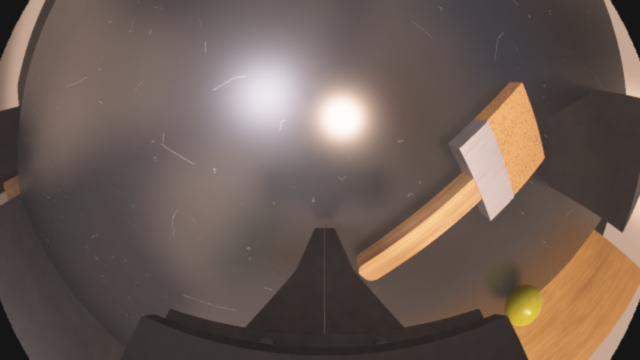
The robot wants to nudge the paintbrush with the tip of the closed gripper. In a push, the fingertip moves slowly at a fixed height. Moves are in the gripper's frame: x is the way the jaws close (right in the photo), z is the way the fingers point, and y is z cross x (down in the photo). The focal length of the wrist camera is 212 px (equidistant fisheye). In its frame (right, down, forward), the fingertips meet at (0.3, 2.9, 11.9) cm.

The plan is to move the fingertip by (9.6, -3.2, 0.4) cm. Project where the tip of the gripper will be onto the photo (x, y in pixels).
(478, 176)

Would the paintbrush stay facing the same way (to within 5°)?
Yes.

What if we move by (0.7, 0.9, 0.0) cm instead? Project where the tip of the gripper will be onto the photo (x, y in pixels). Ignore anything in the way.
(335, 241)
